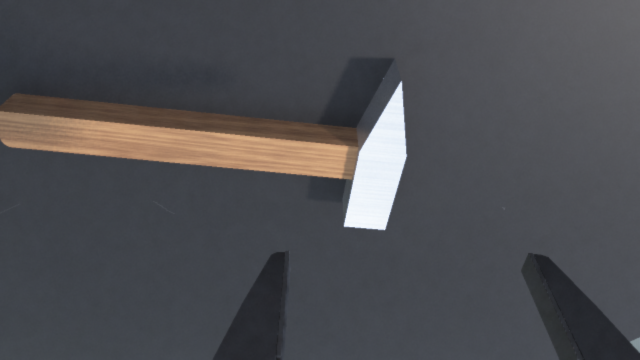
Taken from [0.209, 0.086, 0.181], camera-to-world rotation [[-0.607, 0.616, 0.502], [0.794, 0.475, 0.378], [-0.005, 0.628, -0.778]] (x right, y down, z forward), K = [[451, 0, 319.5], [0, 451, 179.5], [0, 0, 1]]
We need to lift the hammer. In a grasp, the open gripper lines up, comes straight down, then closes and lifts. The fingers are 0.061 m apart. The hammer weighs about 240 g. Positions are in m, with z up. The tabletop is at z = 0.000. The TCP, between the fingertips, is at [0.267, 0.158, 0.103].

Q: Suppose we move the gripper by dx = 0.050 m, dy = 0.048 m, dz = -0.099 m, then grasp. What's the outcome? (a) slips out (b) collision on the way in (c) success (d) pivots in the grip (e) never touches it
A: c

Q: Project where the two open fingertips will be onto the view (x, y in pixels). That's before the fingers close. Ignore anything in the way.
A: [320, 203] and [436, 204]

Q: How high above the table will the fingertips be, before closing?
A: 0.005 m
